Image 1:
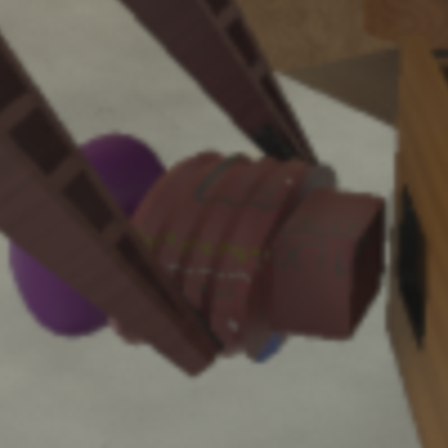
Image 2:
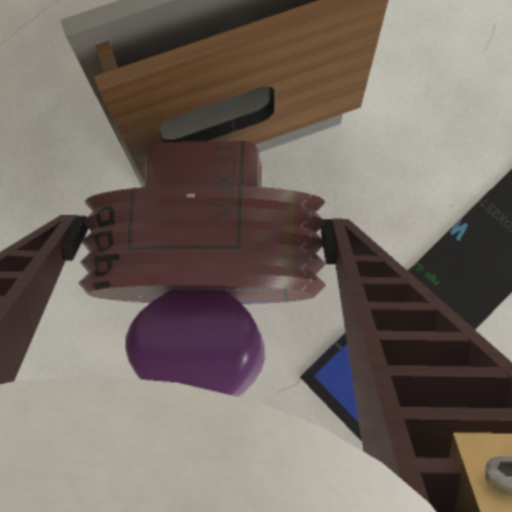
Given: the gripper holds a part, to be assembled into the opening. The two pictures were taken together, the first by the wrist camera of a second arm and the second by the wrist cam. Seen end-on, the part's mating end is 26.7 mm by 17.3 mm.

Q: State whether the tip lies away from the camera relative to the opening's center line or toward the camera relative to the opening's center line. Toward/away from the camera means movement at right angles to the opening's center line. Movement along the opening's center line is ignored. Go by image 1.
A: away
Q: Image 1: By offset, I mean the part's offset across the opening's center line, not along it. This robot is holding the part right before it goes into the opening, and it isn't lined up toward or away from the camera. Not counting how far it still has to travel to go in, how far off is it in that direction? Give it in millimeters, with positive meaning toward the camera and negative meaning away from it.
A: -6.5 mm
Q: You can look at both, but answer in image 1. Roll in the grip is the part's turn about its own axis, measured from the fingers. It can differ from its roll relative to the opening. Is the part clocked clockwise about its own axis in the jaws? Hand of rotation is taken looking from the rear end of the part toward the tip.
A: no
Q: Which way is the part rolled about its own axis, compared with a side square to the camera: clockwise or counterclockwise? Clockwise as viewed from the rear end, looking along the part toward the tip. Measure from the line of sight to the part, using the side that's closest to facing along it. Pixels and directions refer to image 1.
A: clockwise
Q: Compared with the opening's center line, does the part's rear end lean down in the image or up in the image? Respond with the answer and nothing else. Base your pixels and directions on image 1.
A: up
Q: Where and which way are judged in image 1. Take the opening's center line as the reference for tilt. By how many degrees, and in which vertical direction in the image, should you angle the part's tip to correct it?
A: 7.9° up
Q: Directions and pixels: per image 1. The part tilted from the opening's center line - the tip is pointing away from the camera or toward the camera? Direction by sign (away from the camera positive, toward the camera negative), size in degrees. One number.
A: -19.5
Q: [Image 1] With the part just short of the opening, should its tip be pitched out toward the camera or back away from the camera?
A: Back away from the camera
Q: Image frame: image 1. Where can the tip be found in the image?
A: [369, 267]
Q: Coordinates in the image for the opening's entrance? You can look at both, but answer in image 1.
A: [412, 265]
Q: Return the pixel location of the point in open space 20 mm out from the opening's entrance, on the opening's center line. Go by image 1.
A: [287, 267]
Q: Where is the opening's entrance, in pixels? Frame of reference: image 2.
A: [219, 120]
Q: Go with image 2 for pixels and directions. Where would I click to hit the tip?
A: [205, 154]
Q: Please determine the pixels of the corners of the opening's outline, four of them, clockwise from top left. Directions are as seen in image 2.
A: [157, 122], [274, 82], [274, 117], [168, 154]
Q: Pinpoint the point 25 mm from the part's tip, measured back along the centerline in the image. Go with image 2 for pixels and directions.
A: [202, 254]
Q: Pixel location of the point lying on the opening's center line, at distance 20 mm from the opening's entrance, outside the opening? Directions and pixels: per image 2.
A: [247, 193]
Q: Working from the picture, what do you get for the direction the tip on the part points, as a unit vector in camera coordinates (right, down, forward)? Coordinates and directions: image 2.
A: [0.02, -0.97, 0.25]
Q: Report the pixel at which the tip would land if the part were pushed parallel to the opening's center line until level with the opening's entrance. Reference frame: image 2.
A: [197, 133]
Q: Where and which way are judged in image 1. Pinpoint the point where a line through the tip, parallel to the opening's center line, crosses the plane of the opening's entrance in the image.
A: [405, 266]
